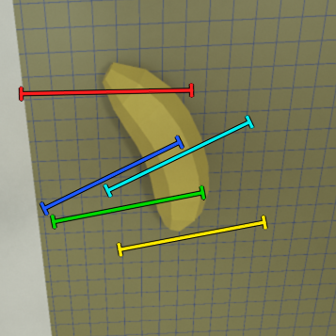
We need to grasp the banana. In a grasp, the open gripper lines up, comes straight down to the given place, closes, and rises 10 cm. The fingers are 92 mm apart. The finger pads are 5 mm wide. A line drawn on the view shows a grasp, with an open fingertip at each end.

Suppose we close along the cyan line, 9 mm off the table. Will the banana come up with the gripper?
Yes.
